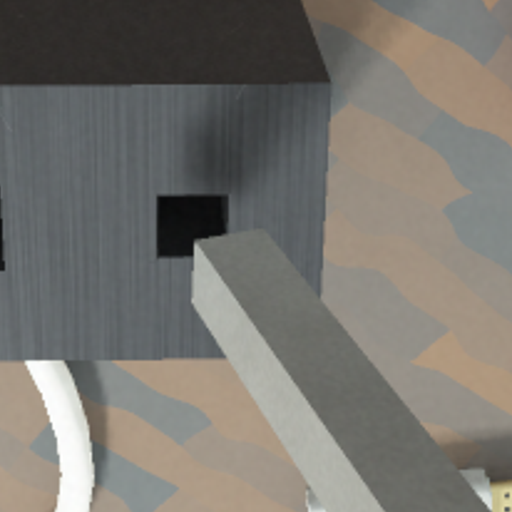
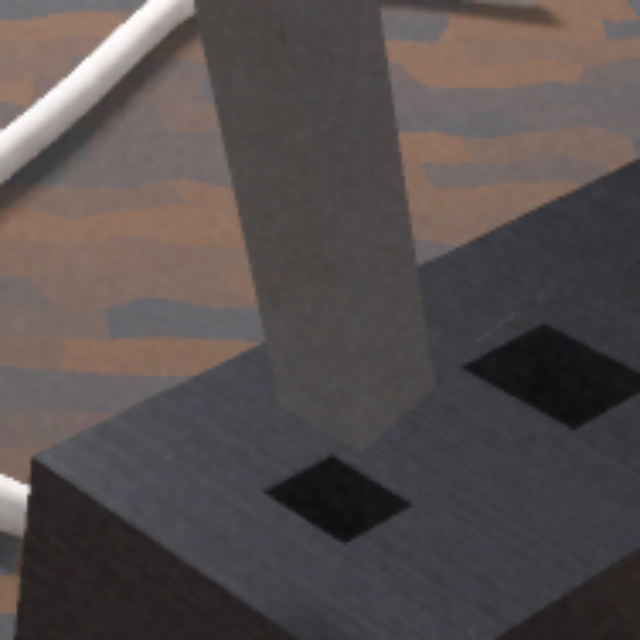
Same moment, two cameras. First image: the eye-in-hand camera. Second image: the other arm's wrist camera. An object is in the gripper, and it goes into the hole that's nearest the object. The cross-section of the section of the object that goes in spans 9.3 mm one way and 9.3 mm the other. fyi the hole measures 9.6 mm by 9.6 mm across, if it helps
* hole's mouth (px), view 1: [193, 226]
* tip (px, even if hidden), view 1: [225, 263]
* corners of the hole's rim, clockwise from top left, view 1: [158, 196], [228, 195], [227, 257], [158, 257]
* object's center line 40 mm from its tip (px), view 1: [384, 483]
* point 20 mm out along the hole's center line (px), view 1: [198, 307]
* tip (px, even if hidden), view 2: [357, 401]
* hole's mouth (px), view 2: [338, 496]
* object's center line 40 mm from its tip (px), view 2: [293, 42]
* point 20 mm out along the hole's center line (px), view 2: [374, 315]
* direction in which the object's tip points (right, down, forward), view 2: [0.30, 0.68, 0.67]
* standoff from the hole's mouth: 0.0137 m
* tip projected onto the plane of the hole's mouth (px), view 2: [332, 524]
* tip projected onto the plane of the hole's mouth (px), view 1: [219, 210]

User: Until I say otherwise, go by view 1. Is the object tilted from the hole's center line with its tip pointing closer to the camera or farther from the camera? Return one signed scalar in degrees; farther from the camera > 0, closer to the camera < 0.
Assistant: -6

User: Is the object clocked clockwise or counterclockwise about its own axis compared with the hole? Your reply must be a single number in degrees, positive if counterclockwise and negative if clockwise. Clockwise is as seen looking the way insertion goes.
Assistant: -1

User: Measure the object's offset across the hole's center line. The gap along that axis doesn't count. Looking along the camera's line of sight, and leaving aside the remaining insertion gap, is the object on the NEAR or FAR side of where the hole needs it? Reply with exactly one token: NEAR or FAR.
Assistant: NEAR

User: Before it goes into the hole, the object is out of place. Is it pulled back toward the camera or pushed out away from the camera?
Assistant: Pulled back

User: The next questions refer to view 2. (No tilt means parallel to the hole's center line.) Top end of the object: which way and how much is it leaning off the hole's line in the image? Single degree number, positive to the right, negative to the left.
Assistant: -14°

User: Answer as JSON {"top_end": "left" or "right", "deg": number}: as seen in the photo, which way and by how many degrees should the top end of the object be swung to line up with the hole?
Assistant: {"top_end": "right", "deg": 14}
